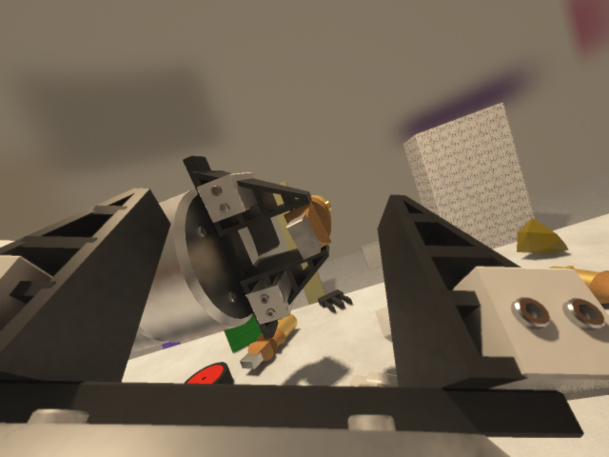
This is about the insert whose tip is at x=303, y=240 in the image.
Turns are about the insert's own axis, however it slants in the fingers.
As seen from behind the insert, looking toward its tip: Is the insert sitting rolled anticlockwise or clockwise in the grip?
clockwise
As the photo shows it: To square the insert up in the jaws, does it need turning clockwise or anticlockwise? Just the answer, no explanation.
clockwise
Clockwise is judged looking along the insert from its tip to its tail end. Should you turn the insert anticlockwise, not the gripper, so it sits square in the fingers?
no
